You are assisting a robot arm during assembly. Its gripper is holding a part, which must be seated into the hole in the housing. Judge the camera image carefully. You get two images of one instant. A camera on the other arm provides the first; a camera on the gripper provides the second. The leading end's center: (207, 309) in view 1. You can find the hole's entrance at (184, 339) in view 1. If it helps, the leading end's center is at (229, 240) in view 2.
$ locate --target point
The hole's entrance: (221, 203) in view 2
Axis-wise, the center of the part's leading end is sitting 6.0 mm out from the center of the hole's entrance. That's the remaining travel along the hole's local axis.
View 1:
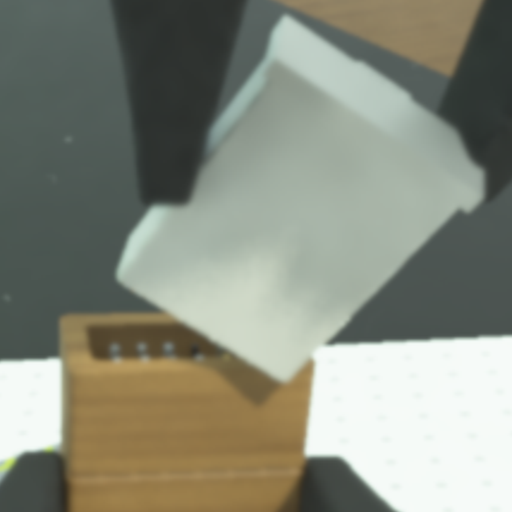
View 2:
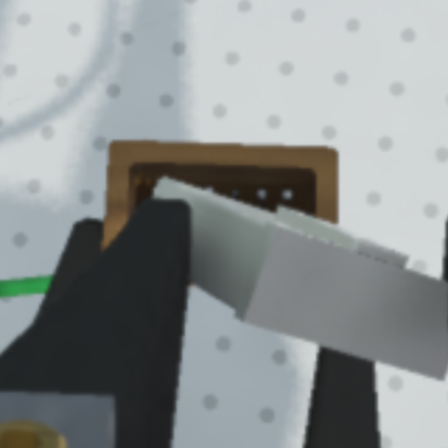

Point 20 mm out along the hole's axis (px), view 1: (195, 164)
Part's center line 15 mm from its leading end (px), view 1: (292, 211)
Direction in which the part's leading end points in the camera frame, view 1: [-0.49, 0.60, 0.63]
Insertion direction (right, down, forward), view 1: [-0.02, 0.88, 0.47]
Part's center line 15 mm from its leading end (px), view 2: (293, 271)
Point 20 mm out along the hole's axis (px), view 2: (217, 168)
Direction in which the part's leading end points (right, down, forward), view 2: [-0.40, -0.13, 0.91]
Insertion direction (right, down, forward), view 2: [0.03, 0.23, 0.97]
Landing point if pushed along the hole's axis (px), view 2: (230, 248)
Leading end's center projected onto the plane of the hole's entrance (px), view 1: (203, 361)
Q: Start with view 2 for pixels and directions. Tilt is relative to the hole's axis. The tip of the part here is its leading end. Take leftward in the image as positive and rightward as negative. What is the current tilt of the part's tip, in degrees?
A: 25°
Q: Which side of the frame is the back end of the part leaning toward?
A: Right
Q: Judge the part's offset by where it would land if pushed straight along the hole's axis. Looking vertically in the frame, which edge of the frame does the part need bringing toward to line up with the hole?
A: The top edge
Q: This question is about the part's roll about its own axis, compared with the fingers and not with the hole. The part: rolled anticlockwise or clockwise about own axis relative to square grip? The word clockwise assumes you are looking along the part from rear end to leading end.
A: Clockwise
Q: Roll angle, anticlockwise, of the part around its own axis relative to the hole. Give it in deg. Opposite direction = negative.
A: -15
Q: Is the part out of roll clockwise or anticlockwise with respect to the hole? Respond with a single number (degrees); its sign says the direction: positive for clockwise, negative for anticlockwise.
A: 15
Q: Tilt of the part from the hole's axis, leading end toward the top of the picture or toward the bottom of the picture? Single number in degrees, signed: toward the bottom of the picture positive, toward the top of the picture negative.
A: -20
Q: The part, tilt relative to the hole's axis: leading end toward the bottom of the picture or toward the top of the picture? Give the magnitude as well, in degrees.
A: 20 degrees up
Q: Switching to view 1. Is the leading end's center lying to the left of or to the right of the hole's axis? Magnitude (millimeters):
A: 2 mm right
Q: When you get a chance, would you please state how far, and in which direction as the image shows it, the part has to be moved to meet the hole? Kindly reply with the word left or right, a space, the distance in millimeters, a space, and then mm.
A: left 2 mm
